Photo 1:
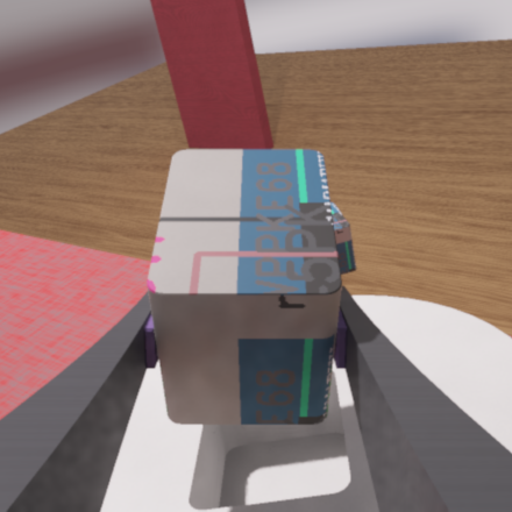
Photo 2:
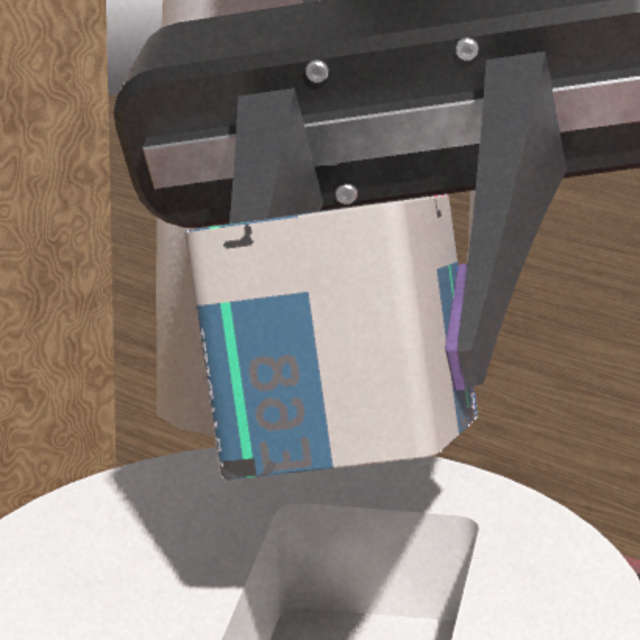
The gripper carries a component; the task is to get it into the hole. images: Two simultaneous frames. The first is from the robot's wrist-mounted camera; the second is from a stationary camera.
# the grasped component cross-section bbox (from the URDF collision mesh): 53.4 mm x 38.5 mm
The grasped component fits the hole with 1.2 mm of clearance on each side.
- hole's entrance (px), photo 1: (270, 429)
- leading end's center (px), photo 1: (248, 339)
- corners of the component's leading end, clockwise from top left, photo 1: (186, 272), (314, 272), (329, 425), (165, 425)
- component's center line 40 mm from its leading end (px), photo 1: (246, 221)
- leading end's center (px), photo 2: (356, 446)
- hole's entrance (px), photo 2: (356, 581)
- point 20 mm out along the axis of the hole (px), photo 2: (355, 489)
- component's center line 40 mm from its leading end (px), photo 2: (325, 228)
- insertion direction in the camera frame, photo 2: [-0.01, 0.89, 0.45]
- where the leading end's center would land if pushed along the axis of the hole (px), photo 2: (357, 582)
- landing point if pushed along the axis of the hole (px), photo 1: (269, 429)

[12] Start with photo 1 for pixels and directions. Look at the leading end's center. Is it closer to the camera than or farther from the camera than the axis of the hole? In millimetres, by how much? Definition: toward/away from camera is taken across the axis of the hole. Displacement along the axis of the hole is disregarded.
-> farther, 0.3 mm

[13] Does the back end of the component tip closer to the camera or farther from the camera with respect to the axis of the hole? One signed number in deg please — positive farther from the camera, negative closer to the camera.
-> -21

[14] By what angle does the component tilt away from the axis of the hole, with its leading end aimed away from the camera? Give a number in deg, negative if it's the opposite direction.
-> 21

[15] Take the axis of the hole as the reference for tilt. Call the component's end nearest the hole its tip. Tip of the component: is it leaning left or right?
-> Left.
